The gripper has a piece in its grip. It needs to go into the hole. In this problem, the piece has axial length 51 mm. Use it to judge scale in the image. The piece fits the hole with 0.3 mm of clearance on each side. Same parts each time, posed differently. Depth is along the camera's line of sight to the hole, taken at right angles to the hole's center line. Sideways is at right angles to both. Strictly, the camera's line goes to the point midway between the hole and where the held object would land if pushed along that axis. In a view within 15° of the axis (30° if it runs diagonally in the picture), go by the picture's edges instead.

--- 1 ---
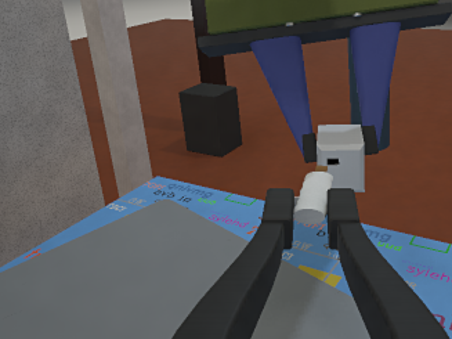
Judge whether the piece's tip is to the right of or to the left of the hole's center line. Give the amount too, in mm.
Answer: left, 5 mm

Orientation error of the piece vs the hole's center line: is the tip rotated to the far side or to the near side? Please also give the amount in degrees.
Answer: far side, 4°

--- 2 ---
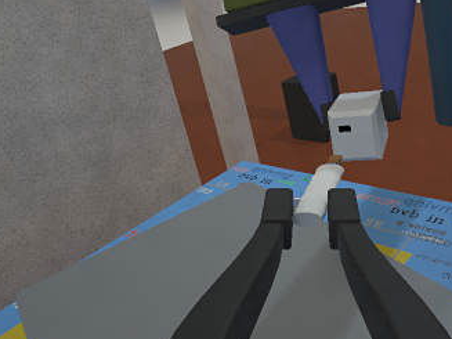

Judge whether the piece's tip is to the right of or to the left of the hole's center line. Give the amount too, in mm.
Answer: right, 2 mm

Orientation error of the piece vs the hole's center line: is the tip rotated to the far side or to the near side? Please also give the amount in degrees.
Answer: 0°

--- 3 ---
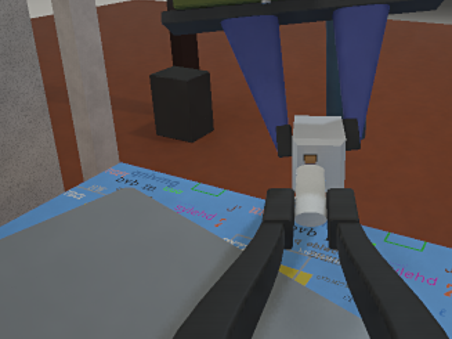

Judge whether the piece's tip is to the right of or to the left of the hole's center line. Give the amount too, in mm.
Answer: 0 mm

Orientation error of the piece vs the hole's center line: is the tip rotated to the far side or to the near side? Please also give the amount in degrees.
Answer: 0°

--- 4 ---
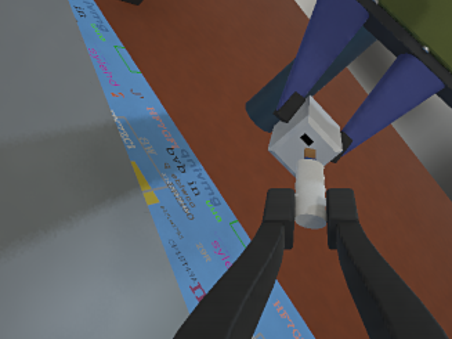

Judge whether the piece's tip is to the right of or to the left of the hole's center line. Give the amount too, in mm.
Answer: right, 1 mm

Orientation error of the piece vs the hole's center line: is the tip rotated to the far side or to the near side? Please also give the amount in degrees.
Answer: near side, 4°

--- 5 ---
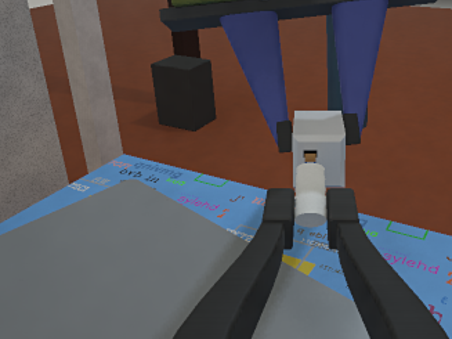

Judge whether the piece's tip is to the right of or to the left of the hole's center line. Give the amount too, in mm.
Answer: 0 mm

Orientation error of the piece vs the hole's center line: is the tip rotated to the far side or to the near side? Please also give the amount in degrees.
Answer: 0°
